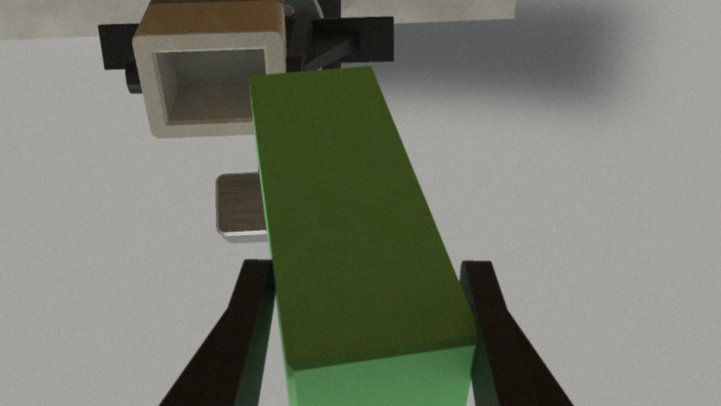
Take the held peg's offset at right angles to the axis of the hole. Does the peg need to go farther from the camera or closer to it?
Farther from the camera, by 11.1 mm.
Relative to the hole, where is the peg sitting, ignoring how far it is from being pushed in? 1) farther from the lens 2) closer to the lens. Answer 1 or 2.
2
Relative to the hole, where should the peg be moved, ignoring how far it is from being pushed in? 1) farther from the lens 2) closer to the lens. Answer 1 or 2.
1
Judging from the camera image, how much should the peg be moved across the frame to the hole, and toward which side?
26.2 mm toward the left
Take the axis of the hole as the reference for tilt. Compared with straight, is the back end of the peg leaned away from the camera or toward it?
Away from the camera
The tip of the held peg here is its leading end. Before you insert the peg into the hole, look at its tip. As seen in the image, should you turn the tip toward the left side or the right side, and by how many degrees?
The right side, 6 degrees
